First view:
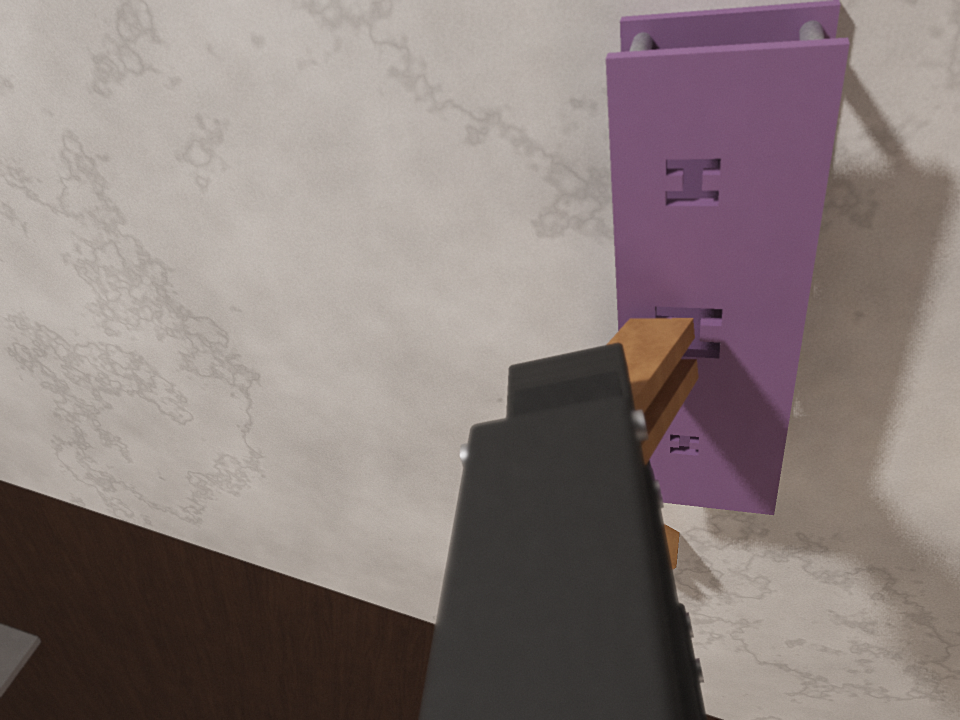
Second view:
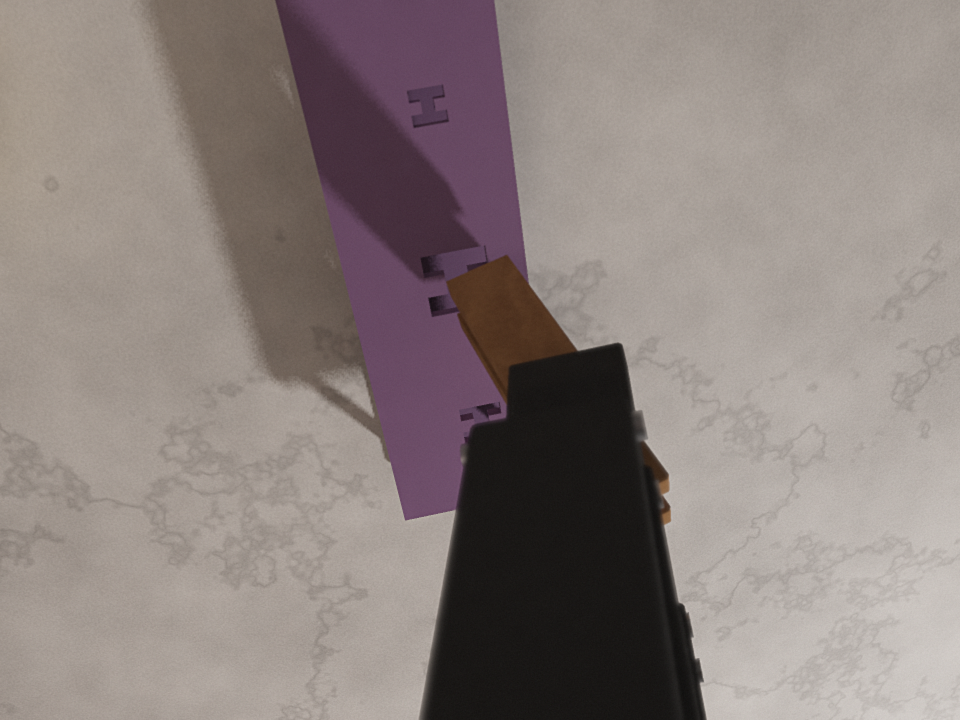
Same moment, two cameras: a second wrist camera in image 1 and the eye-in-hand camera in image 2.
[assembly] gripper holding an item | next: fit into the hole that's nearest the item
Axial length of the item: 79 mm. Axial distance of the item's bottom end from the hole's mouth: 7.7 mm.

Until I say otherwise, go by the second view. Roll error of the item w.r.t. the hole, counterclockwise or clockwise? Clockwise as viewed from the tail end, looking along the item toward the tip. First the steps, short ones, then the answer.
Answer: Across its tip, its midline runs from [455, 303] to [510, 278]
Matched to the hole, that would run from [454, 300] to [511, 282]
So it's rolled about 9° counterclockwise
Final answer: counterclockwise
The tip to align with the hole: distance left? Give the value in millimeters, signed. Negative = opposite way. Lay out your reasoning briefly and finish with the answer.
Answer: Tip at [482, 291], hole at [458, 281]
Gap along the axis ≈ 7.7 mm
Pushed straight in, it lands at [478, 280]
Its miss has a component of 19.8 px right
Scale that way ≈ 3.62 px/mm
Offset = 19.8 / 3.62 = 5.5 mm
Final answer: 5.5
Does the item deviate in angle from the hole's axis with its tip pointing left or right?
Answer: left
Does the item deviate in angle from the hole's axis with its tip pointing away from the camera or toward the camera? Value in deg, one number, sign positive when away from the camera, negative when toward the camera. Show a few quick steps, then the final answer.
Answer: Tip at [482, 291]
20 mm back along its center line: [512, 336]
If it were straight, that would be at [494, 321]
The difference has a component of 22.3 px away from the camera
At about 3.61 px/mm, that's 22.3 / 3.61 = 6.2 mm
Its tail end leans asin(6.2 / 20) = 18° that way, so its tip points toward the camera
Final answer: -18
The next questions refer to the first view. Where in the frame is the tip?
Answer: [664, 347]
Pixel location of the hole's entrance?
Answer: [687, 332]
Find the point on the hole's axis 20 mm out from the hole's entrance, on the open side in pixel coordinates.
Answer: [682, 381]
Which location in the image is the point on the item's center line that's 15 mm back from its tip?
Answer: [648, 369]
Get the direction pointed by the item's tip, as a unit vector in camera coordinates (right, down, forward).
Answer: [0.48, -0.40, 0.78]
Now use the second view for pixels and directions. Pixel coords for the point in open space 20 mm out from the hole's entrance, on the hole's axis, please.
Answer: [467, 310]
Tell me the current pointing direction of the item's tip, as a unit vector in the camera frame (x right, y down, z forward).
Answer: [-0.37, -0.64, 0.68]
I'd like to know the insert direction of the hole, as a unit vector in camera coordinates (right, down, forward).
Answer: [-0.14, -0.46, 0.88]
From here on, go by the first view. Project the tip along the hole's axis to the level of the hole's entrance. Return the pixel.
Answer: [667, 329]
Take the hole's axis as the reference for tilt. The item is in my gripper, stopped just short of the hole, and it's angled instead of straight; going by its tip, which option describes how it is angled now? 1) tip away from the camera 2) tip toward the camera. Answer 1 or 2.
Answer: 1
